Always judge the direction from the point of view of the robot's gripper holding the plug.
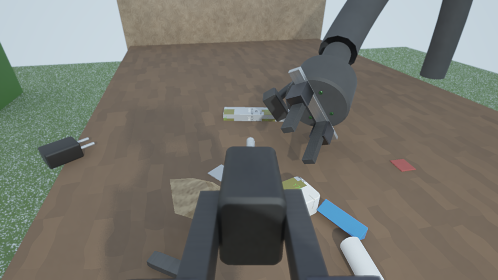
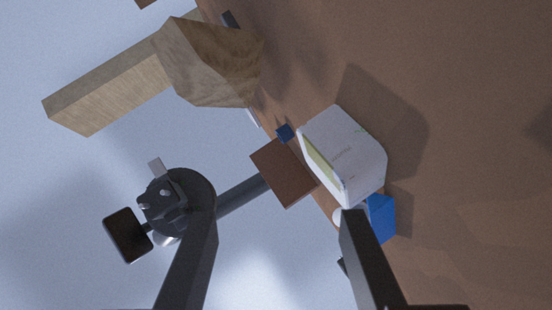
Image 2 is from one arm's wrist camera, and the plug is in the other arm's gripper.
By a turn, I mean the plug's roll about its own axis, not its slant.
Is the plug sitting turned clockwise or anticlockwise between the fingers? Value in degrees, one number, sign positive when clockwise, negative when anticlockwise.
1.8
